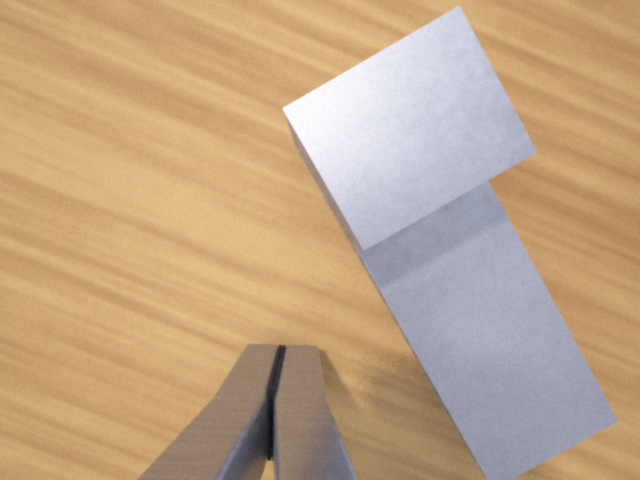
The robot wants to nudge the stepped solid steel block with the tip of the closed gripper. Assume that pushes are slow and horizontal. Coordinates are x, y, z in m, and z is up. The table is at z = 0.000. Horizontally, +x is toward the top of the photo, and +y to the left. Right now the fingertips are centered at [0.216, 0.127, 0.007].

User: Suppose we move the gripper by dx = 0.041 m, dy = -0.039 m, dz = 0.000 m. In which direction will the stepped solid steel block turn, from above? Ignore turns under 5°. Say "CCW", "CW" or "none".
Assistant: none

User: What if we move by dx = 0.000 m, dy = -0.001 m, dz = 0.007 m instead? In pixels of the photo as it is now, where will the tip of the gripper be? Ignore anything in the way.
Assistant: [281, 385]
